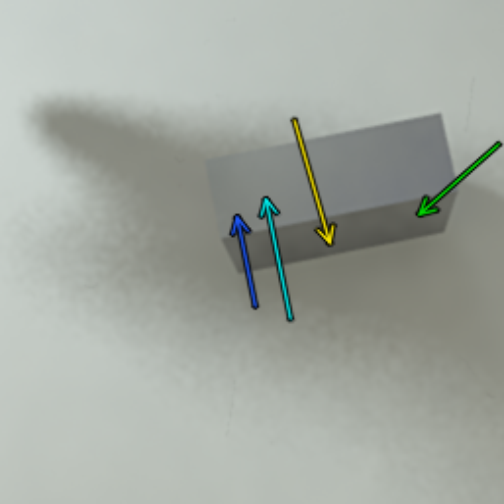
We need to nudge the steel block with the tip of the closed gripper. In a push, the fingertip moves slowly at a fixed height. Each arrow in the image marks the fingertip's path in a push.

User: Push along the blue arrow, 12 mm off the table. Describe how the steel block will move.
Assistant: It slides, and turns clockwise by about 25° (seen from above).

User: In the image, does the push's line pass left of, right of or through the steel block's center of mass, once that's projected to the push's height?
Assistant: Left of it

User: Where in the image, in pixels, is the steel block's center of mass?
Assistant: (333, 198)

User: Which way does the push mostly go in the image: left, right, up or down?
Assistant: up

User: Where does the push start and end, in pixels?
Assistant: From (255, 306) to (237, 217)
